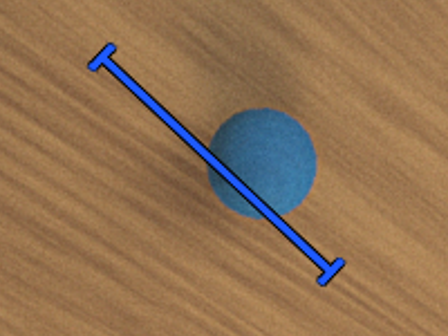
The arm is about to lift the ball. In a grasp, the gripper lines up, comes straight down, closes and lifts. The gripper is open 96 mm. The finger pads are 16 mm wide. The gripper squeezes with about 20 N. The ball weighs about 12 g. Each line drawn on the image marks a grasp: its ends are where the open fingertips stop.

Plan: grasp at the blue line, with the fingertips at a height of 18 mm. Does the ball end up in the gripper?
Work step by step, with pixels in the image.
Open fingertips: [102, 57] and [330, 271]
Way in: clear.
The fingers overlap it by 15 mm from their tips.
Width at the pads: 32 mm
Once gripped, the pads press on it about 15° from head-on.
Weight: about 12 g
Center of mass: [261, 164], 9 mm horizontally from the middle of where it's gripped
The pads can hold that.
Answer: Yes
